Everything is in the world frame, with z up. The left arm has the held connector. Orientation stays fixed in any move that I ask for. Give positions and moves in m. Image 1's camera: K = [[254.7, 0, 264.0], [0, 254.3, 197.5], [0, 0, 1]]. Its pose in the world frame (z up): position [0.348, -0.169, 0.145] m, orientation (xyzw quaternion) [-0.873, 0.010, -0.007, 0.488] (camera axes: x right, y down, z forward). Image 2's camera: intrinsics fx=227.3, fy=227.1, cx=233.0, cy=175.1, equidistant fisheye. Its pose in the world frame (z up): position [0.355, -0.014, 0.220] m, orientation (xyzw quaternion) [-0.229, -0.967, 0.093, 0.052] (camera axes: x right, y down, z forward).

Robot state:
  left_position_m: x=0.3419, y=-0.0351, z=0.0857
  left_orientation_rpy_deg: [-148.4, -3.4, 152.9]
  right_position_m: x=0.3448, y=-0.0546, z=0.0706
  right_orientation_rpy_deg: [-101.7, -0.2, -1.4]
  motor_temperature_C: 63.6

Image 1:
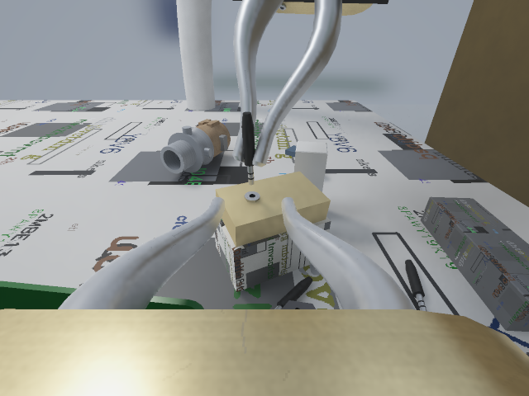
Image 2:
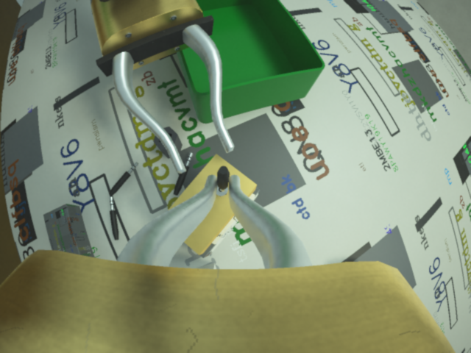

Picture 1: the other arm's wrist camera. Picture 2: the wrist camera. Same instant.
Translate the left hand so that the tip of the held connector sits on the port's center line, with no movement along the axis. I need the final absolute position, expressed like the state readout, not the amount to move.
x=0.3425, y=-0.0371, z=0.0855
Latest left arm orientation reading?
[-148.4, -3.4, 152.9]
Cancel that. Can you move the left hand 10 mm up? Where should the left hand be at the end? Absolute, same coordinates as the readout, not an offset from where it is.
x=0.3419, y=-0.0351, z=0.0957
